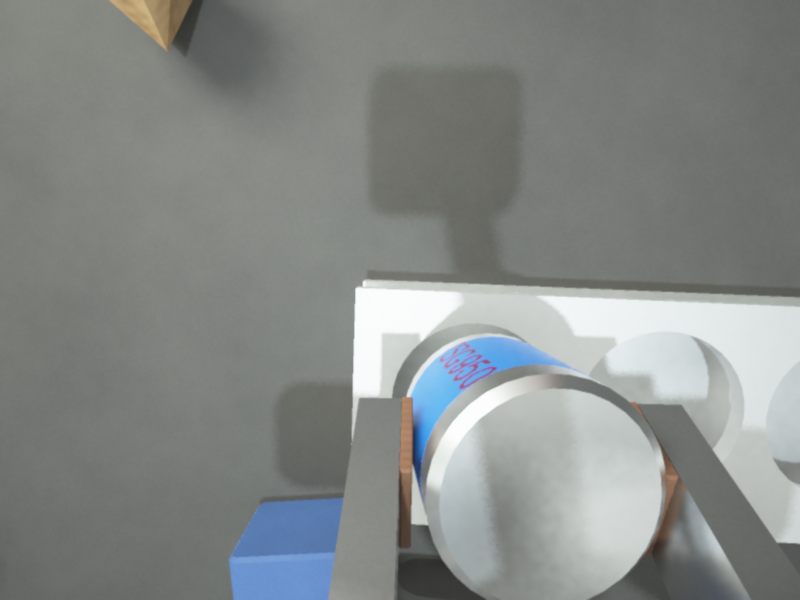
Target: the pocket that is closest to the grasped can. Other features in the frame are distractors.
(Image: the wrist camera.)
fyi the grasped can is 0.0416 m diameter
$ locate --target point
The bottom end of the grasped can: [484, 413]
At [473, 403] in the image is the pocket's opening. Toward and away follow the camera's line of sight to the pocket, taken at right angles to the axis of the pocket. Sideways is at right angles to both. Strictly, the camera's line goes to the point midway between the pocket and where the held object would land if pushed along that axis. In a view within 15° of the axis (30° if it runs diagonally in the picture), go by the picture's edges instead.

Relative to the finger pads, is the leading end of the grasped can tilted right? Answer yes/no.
No

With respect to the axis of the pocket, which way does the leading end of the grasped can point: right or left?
Left

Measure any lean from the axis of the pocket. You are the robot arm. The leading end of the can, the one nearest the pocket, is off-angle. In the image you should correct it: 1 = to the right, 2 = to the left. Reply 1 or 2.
1

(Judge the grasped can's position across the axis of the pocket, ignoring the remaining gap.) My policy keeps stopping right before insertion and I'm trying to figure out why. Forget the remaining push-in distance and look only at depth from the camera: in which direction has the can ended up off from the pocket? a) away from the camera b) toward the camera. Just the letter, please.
b

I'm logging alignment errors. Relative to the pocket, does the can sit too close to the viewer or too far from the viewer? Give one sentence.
It sits too close to the viewer.
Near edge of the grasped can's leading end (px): [459, 345]
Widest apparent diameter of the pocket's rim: 164 px
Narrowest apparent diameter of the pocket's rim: 157 px
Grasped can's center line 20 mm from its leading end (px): [506, 441]
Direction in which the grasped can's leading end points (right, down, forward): [-0.08, -0.09, 0.99]
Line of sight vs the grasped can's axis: 21.7 degrees
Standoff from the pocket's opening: 21.4 mm
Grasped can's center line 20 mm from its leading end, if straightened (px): [497, 444]
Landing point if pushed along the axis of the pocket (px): [474, 388]
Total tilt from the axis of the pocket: 6.1 degrees
